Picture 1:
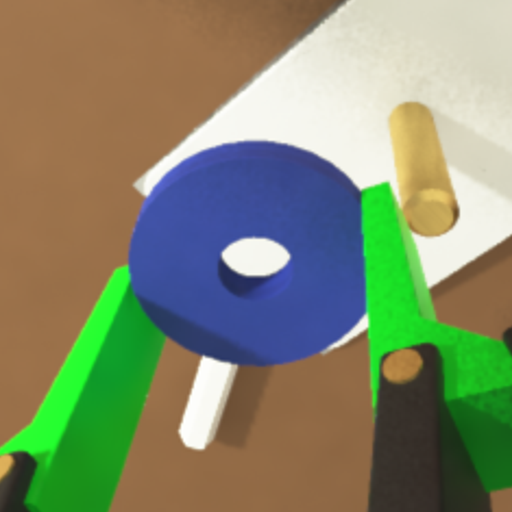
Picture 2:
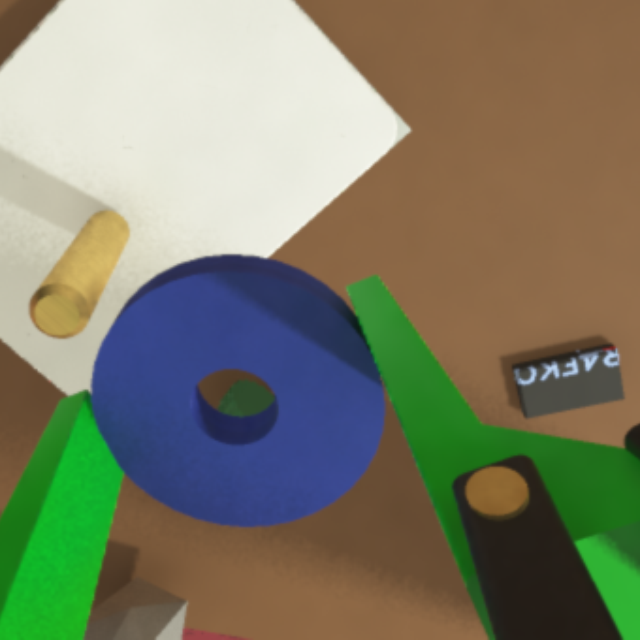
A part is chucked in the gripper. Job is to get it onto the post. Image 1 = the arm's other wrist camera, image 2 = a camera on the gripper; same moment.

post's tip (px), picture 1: (431, 217)
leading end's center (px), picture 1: (256, 246)
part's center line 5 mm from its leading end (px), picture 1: (255, 262)
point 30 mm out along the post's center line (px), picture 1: (453, 316)
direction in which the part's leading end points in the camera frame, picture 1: [0.00, -0.40, 0.92]
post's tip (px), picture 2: (56, 315)
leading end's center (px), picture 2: (238, 381)
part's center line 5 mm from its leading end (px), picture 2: (235, 399)
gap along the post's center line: 17.2 mm
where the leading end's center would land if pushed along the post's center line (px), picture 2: (238, 329)
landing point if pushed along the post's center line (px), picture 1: (265, 198)

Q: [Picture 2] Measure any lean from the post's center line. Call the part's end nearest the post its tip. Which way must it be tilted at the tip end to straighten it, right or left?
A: left

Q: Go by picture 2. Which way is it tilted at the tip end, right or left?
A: right

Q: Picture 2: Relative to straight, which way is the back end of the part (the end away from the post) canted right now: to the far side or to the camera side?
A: Far side

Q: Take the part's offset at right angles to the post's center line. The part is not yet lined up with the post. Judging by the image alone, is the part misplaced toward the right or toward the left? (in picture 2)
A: Toward the right

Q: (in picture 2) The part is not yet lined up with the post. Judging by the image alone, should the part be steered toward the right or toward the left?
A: Toward the left
